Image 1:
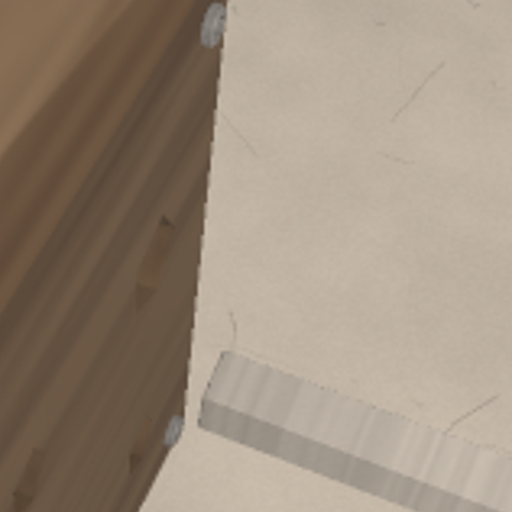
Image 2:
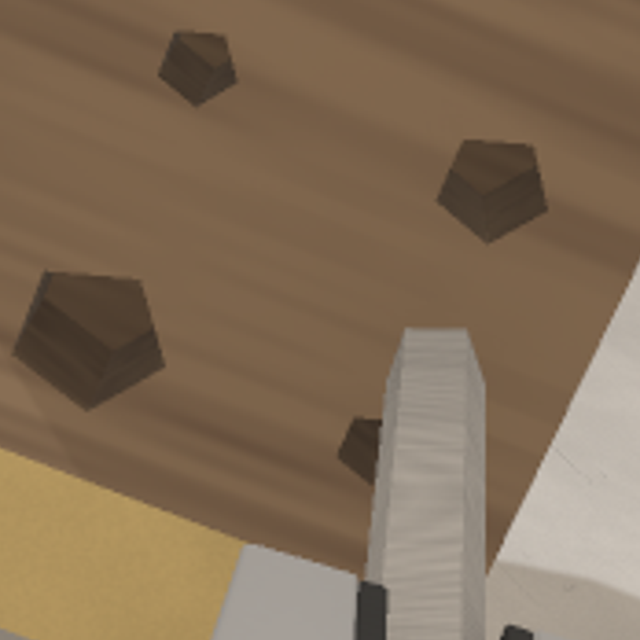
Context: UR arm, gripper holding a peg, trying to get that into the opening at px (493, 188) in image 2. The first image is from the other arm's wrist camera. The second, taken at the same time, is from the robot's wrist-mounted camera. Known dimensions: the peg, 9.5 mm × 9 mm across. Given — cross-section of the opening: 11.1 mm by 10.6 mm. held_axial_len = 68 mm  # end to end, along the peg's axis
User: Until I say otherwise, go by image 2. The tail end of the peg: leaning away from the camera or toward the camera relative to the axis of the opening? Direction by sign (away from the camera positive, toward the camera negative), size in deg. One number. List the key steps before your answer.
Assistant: If it were straight, the peg would be seen about 22° from end-on
It's seen about 25° from end-on
Its tail end leans 25 - 22 = 3° away from the camera, so its tip points toward the camera
Answer: 3
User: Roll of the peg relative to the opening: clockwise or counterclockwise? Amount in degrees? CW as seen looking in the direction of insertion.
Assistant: counterclockwise, 5 degrees
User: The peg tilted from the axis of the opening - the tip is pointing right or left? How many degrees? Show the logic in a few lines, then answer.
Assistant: Tip at (435, 365)
30 mm back along its center line: (427, 520)
If it were straight, that would be at (437, 500)
The difference has a component of 11.1 px left
At about 12.19 px/mm, that's 11.1 / 12.19 = 0.9 mm
Its tail end leans asin(0.9 / 30) = 2° that way, so its tip points right
Answer: right, 2 degrees
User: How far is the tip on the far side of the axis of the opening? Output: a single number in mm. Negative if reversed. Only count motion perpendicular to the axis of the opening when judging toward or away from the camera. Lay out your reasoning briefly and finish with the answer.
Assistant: Image 2: tip at (435, 365), opening at (493, 188)
Image 1: tip at (212, 384), opening at (153, 264)
Let g be the gap along the axis, d the offset away from image 2's camera, and s the offset to the right in image 2
s ≈ -6.6 mm
In image 2 it looks 16.4 mm out along the axis: 0.28 g + 0.96 d + 0.06 s = 16.4
In image 1 it looks 10.3 mm out along the axis: 0.97 g + 0.22 d + 0.06 s = 10.3
Solving: g = 7.6 mm, d = 15.3 mm
Answer: 15.3
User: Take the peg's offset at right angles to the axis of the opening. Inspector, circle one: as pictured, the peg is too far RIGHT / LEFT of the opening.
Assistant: Left
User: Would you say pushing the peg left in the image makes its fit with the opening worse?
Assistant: Yes
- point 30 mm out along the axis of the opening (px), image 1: (434, 353)
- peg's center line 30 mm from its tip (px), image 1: (471, 483)
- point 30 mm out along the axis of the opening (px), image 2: (505, 289)
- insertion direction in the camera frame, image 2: [0.00, -0.30, 0.95]
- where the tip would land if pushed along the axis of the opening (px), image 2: (435, 338)
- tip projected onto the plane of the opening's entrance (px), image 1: (149, 363)
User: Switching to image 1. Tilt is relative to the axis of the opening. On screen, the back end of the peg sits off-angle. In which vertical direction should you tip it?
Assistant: Up
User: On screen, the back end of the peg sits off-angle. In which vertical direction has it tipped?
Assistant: Down
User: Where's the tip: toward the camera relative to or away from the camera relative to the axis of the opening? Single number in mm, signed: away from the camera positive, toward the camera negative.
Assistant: 13.2
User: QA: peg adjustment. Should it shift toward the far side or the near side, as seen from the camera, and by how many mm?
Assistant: Near side, 13.2 mm
